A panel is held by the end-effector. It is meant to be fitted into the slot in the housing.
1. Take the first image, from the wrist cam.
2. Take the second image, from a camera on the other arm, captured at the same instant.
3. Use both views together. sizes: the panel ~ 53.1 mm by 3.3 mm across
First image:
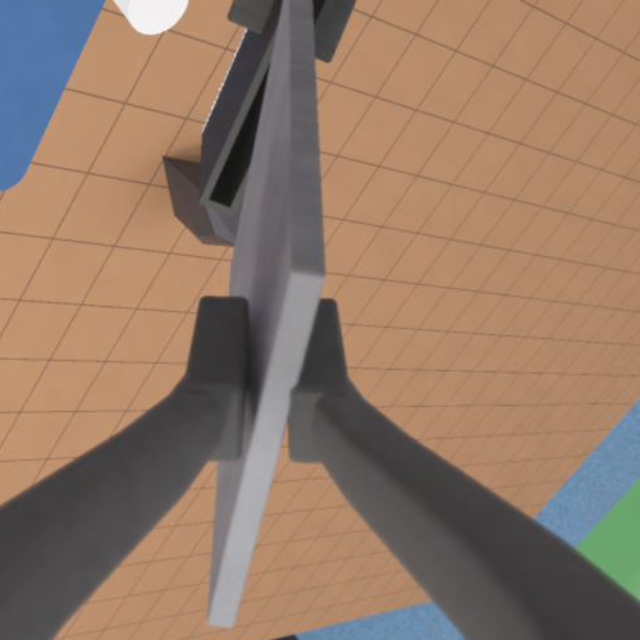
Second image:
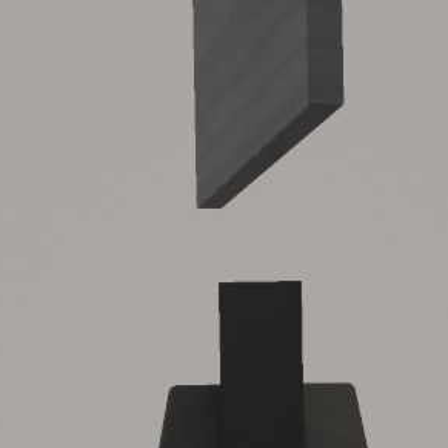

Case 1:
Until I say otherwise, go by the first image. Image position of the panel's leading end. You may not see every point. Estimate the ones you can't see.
[267, 131]
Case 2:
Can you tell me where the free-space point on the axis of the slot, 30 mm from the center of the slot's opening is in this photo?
[289, 135]
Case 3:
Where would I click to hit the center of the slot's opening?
[281, 67]
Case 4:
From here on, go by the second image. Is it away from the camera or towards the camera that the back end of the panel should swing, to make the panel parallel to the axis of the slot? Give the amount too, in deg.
Towards, 6 deg
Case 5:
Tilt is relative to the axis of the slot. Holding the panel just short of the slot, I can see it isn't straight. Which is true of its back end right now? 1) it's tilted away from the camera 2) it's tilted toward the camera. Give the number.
1
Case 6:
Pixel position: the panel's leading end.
[257, 166]
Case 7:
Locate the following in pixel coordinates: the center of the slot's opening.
[260, 283]
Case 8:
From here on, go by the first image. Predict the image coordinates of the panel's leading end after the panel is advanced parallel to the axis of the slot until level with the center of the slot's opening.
[265, 104]
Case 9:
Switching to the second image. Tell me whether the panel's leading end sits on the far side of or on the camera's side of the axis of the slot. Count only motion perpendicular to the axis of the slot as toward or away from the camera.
Far side
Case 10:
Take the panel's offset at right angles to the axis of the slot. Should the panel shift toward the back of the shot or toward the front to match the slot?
Toward the front
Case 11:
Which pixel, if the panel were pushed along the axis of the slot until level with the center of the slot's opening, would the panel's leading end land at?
[259, 284]
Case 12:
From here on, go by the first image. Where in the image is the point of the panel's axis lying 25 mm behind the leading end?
[265, 213]
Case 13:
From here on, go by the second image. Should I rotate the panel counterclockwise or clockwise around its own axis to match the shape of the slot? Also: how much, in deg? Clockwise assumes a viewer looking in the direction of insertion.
Clockwise, 13 deg
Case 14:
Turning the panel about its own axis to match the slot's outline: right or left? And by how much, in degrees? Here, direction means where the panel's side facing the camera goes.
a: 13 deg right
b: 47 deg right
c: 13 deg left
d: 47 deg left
c
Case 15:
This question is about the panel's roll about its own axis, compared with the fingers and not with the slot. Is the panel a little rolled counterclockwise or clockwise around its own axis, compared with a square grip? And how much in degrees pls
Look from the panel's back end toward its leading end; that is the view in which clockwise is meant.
Clockwise, 10 deg
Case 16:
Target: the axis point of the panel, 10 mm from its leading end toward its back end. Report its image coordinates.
[255, 73]
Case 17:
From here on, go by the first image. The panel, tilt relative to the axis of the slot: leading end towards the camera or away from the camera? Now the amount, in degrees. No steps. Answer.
Towards, 6 deg
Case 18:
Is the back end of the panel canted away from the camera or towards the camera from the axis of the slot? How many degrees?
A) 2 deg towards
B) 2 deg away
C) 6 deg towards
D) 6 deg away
D
